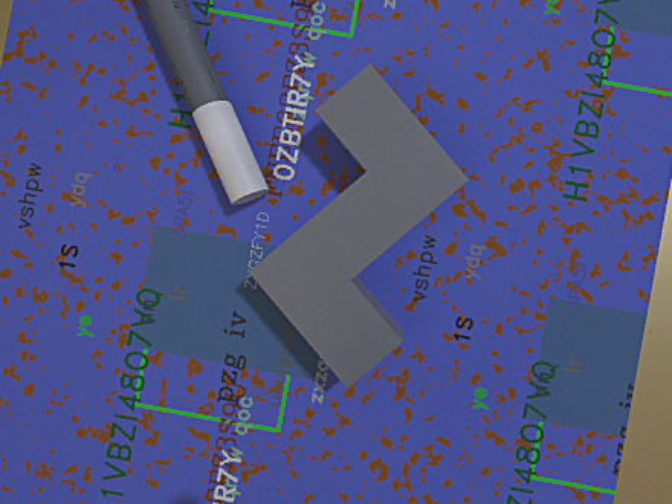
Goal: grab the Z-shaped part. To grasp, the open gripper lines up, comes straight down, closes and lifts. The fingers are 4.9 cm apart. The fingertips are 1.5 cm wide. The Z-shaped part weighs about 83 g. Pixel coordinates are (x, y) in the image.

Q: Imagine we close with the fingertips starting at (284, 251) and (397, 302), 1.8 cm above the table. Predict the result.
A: A finger hits the Z-shaped part on the way in.
